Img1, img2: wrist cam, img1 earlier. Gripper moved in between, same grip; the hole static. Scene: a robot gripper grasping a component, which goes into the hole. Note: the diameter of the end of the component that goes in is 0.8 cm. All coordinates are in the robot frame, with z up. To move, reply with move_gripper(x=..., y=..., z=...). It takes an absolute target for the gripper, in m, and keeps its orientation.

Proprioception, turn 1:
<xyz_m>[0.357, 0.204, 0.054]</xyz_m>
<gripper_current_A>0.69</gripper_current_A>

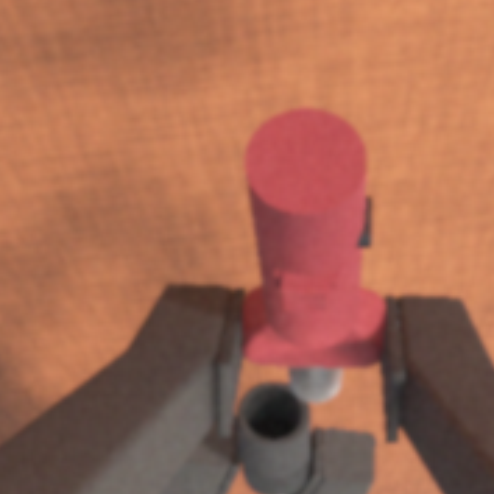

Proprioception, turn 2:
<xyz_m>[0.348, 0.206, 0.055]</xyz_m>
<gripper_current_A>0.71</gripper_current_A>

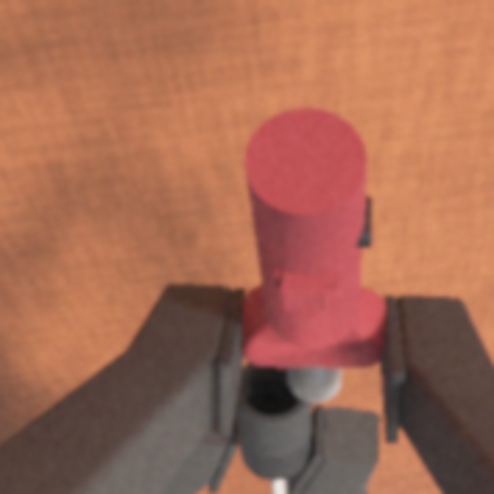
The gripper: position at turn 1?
[0.357, 0.204, 0.054]
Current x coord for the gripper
0.348
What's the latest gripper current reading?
0.71 A
